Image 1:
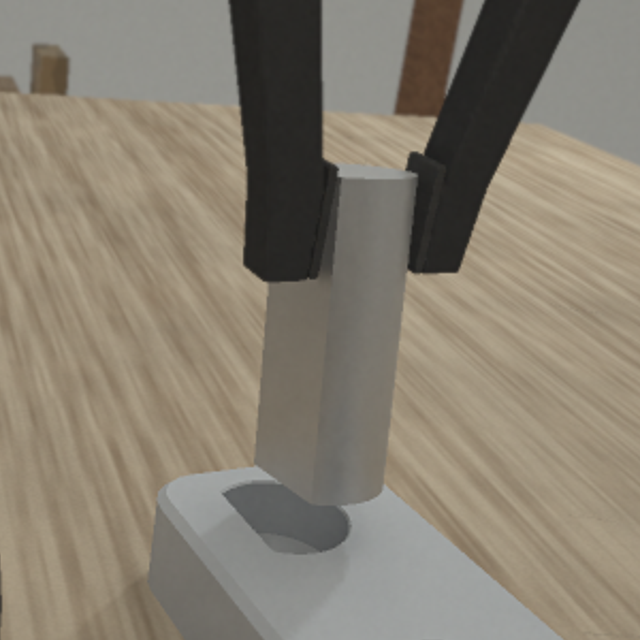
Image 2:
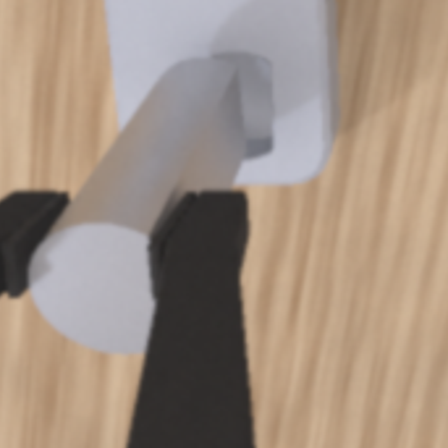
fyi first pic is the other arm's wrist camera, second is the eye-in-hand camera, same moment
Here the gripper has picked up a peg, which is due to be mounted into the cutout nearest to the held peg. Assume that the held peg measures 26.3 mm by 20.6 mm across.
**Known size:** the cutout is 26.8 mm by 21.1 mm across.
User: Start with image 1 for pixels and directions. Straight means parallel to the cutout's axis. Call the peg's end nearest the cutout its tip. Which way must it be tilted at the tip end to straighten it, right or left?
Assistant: left
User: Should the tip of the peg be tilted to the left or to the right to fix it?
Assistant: The tip should be tilted to the left.
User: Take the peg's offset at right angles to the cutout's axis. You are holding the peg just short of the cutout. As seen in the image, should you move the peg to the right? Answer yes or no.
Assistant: No
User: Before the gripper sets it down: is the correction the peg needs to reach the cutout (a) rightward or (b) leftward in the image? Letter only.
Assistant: b
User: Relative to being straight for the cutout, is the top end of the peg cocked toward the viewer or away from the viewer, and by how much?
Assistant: Away from the viewer, 7°
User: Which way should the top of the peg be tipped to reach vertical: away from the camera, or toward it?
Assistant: toward
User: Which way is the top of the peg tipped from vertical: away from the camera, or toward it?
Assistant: away
